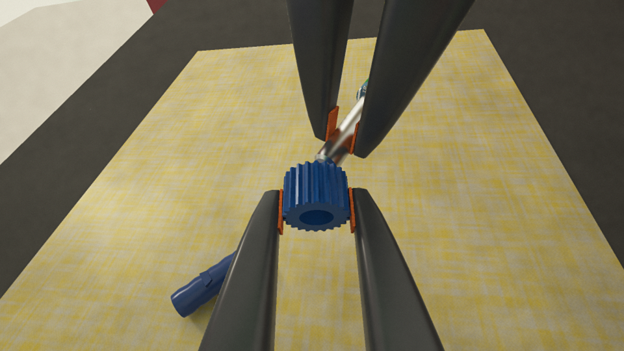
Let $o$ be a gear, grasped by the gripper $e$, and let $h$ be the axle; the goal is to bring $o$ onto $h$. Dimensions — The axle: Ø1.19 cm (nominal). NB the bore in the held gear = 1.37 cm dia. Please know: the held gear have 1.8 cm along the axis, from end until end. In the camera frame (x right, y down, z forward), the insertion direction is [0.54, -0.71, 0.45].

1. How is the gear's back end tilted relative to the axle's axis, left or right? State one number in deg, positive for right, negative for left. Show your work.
Leading end at (315, 179)
10 mm back along its center line: (315, 199)
If it were straight, that would be at (302, 196)
The difference has a component of 12.4 px right
At about 2.43 px/mm, that's 12.4 / 2.43 = 5.1 mm
Its back end leans asin(5.1 / 10) = 31° that way, so its leading end points left
Answer: 31
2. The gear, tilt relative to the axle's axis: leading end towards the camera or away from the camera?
away
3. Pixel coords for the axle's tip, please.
(324, 166)
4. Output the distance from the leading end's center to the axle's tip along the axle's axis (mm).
7.9
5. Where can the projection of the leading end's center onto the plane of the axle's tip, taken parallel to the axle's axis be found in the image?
(325, 166)
